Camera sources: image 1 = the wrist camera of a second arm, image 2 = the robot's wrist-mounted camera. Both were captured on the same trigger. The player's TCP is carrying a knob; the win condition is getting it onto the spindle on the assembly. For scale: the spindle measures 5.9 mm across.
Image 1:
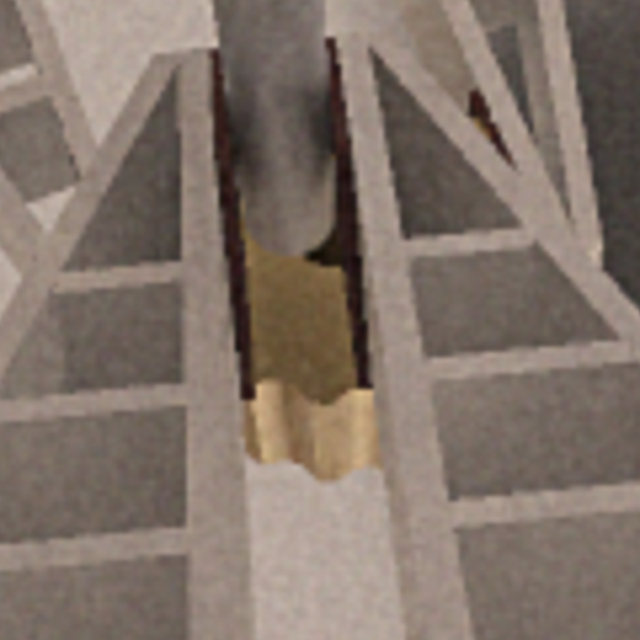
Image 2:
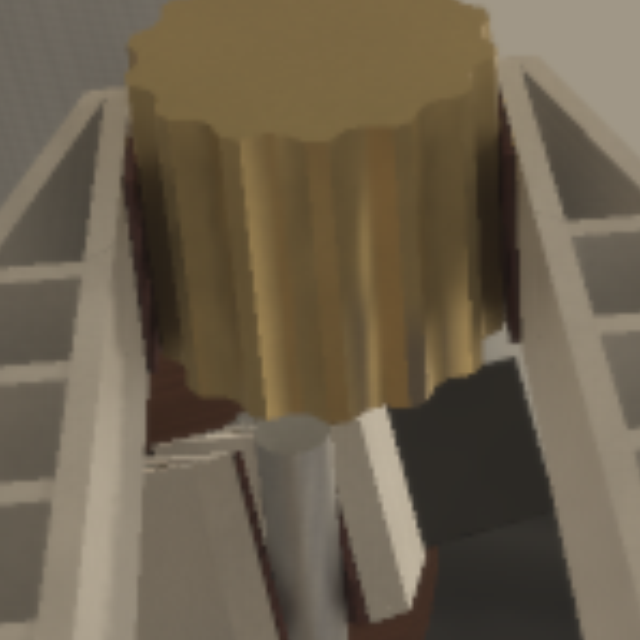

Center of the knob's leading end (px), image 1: (333, 225)
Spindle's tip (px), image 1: (288, 212)
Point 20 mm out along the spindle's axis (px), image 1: (298, 304)
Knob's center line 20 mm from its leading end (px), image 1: (338, 311)
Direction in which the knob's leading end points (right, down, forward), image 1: [-0.04, -0.39, -0.92]
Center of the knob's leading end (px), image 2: (331, 313)
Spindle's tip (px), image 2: (292, 429)
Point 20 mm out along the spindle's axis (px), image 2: (271, 211)
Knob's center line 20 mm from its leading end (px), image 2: (312, 76)
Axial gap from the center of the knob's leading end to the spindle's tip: 12.0 mm
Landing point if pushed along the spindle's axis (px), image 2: (341, 442)
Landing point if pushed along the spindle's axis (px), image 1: (330, 164)

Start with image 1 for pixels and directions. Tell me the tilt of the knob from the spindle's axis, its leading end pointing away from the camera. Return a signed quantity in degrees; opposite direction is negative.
0.0

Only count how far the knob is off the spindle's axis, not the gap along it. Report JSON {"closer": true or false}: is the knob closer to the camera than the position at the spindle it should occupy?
{"closer": false}

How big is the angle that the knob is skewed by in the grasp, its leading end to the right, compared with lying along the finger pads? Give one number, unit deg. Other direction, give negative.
0.0

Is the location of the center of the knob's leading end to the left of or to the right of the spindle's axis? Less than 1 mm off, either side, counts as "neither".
Right

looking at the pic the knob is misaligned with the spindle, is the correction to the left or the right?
to the left

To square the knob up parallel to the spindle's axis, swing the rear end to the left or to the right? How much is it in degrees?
0.0°

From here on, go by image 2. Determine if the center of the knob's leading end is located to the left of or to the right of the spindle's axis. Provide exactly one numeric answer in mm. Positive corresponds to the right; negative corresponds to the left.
3.7
